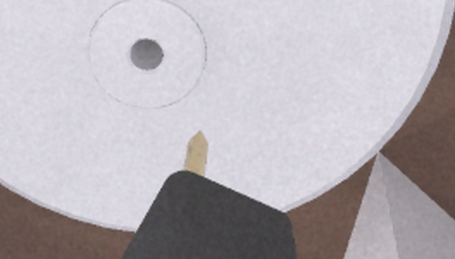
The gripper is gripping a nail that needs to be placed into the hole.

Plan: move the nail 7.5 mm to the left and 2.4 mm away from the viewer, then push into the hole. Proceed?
Yes. It's already straight, so go ahead.
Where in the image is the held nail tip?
x=200, y=131
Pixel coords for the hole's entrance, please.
x=146, y=55
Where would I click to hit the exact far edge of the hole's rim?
x=143, y=71
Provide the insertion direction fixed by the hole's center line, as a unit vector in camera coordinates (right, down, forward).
[0.07, -0.29, 0.95]
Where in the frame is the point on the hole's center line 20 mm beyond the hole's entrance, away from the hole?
x=129, y=130
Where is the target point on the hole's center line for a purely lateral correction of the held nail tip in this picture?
x=126, y=139
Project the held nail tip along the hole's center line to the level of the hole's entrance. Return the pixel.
x=209, y=48
